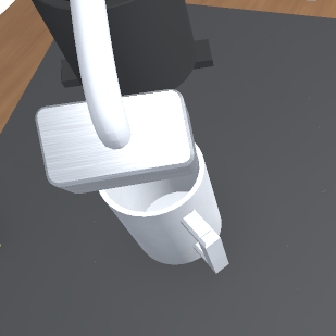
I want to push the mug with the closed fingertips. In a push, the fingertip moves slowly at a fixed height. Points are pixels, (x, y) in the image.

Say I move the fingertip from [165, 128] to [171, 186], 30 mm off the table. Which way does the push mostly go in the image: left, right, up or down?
down

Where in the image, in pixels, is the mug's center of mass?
[173, 210]

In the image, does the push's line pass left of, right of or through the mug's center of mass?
Through it

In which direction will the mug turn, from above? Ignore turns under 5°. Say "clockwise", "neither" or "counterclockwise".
neither
